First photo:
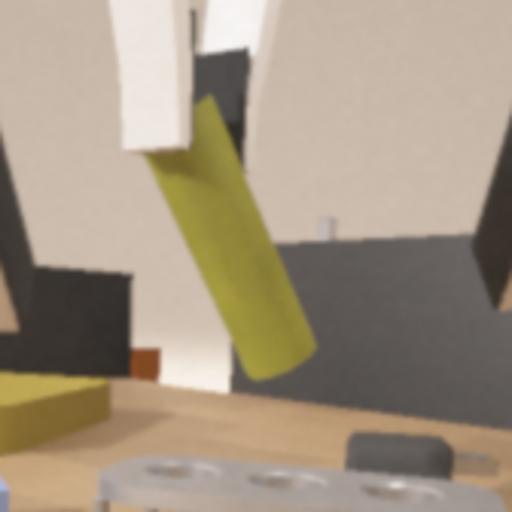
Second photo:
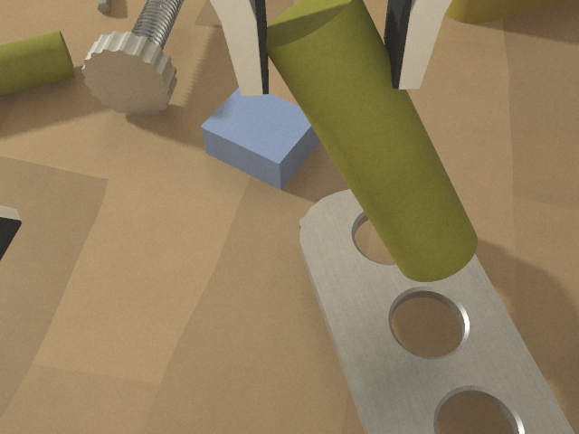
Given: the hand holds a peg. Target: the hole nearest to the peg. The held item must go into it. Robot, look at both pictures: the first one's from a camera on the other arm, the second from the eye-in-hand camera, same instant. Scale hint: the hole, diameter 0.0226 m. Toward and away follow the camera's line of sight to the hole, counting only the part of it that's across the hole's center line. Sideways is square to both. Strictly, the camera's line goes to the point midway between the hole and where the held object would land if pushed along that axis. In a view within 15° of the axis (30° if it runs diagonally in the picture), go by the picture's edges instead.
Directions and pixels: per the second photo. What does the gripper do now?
Tilt the peg's back end 32 degrees right and 3 degrees closer to the camera, pivoting on its bottom. Shift the peg 4 mm right and 1 mm closer to the camera. Then push it straight in.
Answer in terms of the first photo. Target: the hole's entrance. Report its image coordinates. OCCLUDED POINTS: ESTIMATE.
[287, 480]
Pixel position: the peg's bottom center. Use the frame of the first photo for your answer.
[281, 358]
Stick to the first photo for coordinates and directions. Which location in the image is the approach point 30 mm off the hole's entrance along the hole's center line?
[293, 382]
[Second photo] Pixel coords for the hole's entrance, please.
[428, 321]
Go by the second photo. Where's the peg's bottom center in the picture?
[436, 249]
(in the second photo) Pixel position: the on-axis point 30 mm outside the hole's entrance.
[446, 272]
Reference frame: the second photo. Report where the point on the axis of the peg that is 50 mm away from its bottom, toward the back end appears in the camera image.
[353, 99]
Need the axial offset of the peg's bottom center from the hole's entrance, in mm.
37 mm
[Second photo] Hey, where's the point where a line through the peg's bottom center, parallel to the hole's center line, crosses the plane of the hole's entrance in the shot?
[417, 313]
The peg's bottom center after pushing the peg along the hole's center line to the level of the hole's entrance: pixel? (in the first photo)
[274, 480]
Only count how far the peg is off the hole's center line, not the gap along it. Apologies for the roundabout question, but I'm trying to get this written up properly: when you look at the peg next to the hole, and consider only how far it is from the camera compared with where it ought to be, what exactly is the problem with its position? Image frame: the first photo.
It's too close to the camera
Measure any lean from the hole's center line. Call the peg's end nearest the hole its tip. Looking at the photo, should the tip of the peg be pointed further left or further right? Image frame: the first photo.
It should be pointed further left.
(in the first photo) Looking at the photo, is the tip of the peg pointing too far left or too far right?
It's pointing too far right.
